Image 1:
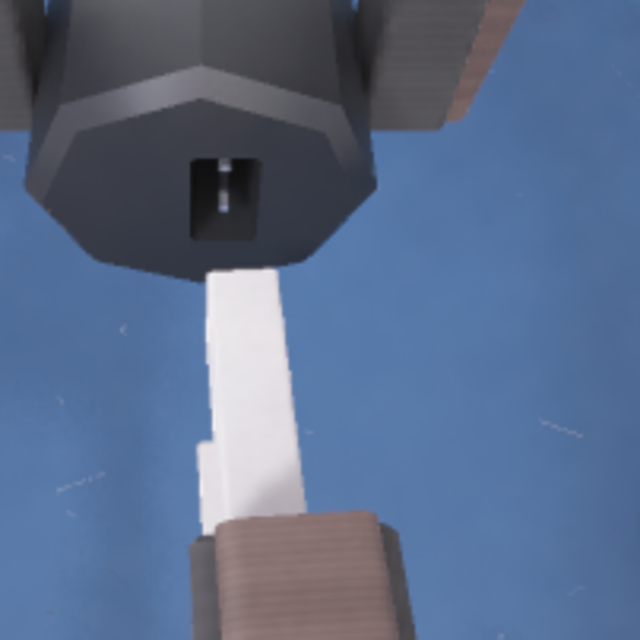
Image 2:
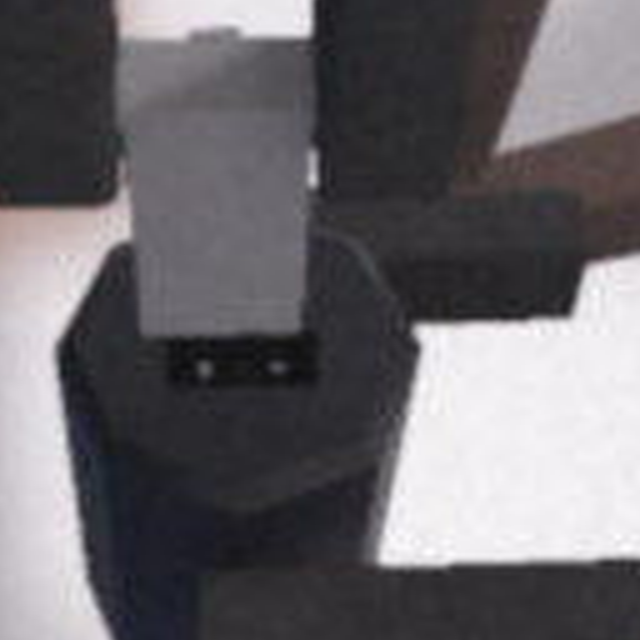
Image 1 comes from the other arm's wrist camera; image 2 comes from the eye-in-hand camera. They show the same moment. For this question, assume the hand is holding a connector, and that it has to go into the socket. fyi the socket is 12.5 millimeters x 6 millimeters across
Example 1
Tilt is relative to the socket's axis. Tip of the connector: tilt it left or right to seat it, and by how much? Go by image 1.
Right by 3.5°

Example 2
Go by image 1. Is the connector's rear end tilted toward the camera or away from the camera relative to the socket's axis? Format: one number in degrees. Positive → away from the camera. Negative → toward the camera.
+1.3

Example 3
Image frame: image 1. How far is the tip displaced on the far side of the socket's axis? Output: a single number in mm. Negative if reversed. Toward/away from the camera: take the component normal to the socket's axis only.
+2
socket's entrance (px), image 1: (224, 202)
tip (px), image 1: (239, 303)
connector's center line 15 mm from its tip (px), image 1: (256, 482)
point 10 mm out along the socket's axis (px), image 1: (226, 303)
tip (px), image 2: (220, 305)
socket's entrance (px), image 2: (241, 357)
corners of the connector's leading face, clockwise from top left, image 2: (142, 276), (296, 273), (299, 334), (141, 337)
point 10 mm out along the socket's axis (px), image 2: (244, 285)
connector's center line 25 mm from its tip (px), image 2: (215, 93)
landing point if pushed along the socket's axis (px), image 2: (218, 369)
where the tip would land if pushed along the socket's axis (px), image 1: (237, 214)
